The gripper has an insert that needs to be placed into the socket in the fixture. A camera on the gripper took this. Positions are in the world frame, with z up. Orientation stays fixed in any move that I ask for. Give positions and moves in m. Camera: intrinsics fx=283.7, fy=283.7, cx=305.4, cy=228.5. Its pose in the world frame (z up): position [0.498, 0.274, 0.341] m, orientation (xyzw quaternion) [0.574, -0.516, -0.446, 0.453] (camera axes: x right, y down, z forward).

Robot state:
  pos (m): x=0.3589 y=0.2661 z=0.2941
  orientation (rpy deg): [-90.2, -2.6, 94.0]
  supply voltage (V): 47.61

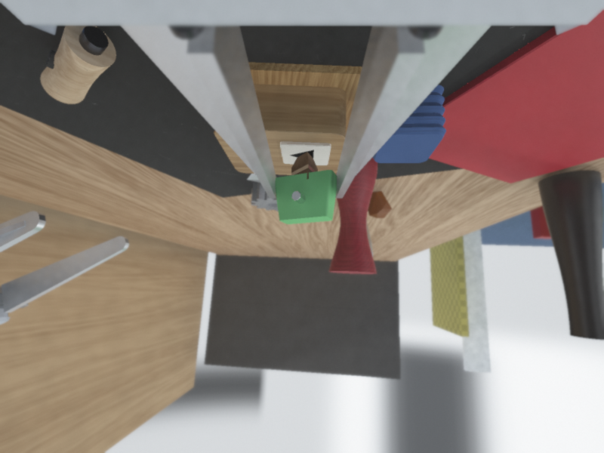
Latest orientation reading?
[-90.2, -2.6, 94.0]
